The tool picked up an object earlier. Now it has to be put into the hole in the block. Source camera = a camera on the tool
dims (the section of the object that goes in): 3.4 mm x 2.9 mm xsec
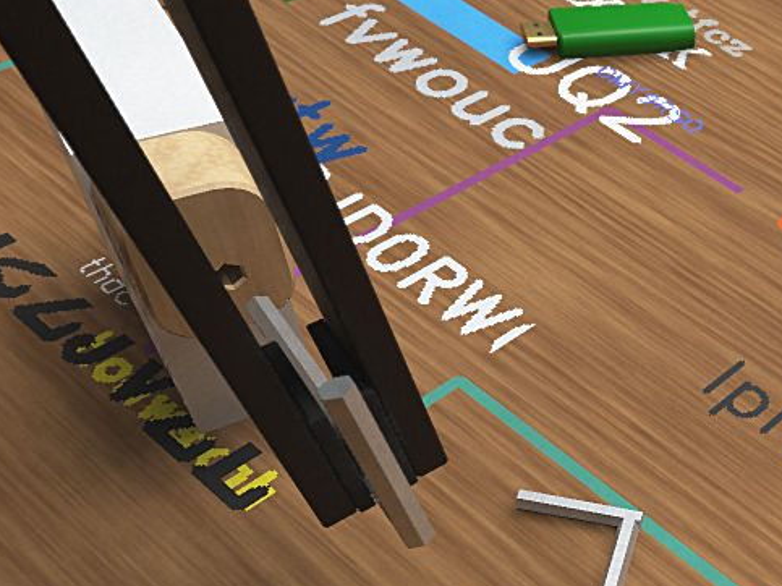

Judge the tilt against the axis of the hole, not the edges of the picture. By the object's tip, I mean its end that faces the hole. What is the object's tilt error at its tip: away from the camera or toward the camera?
The tip is off by 14° away from the camera.

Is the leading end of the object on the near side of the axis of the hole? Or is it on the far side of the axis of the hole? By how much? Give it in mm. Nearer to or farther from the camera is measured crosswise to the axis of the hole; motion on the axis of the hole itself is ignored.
Near side, 0.8 mm
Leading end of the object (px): [258, 306]
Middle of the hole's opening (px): [229, 276]
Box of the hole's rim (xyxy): [215, 266, 243, 287]
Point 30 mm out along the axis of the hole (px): [319, 431]
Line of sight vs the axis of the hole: 41 deg
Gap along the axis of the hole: 7.9 mm
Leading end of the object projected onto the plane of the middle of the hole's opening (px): [236, 268]
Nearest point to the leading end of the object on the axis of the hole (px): [251, 314]
